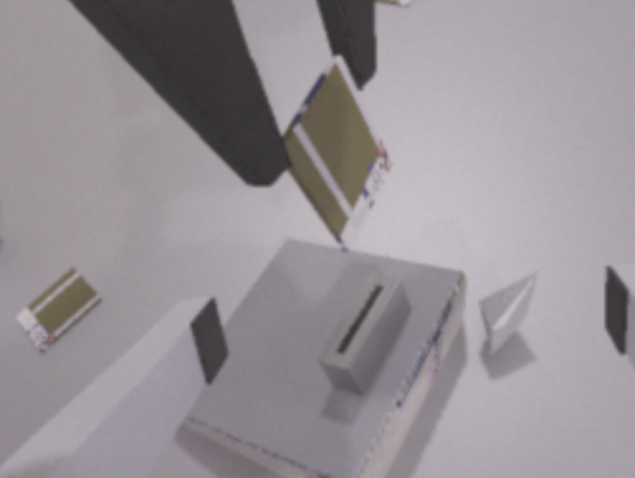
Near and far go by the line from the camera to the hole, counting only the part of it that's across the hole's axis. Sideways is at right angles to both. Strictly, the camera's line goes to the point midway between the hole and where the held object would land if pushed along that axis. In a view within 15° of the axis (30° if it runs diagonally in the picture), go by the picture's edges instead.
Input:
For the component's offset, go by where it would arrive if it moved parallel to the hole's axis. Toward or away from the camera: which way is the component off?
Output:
Toward the camera

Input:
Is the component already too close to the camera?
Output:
Yes

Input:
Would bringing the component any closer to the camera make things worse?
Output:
Yes

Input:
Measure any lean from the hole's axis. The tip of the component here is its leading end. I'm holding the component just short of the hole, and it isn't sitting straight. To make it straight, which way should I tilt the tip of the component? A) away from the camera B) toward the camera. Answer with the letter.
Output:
B

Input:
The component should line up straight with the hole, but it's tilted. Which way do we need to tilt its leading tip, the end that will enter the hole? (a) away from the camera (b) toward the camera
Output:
b

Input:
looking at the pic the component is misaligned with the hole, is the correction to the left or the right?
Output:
to the left

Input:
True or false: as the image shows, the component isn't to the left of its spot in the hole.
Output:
True

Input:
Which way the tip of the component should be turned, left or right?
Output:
It should be turned to the left.

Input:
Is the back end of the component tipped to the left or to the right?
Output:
left
